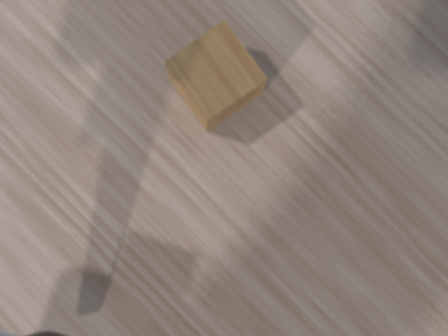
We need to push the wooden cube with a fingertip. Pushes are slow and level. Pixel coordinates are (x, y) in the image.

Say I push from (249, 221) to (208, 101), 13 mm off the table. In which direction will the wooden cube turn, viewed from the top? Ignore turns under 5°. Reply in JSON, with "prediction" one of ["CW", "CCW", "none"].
{"prediction": "CW"}
